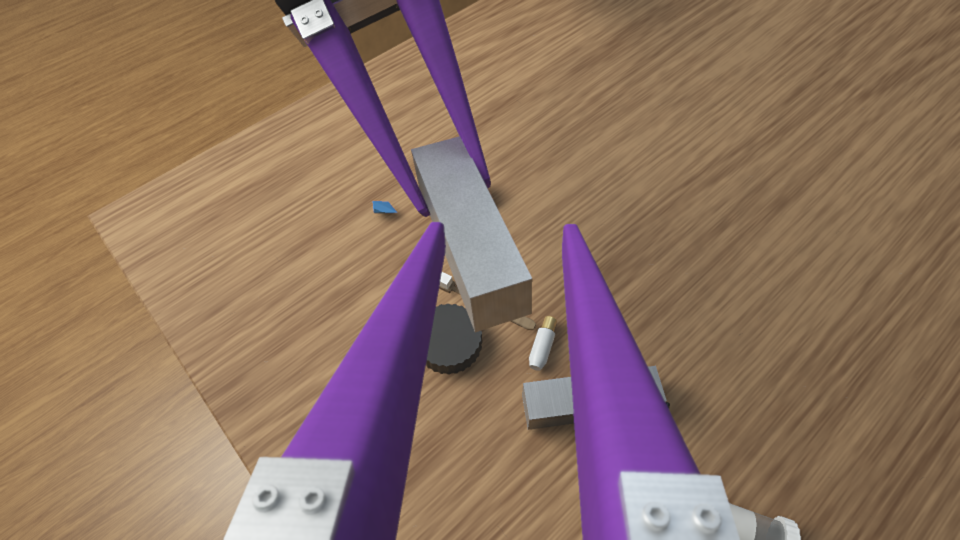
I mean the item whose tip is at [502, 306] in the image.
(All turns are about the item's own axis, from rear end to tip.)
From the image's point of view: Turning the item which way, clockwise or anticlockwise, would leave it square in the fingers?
Anticlockwise
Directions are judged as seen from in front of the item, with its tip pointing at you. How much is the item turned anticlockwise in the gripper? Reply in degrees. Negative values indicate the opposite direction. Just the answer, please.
-13
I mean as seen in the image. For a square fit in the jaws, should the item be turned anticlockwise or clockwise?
Anticlockwise
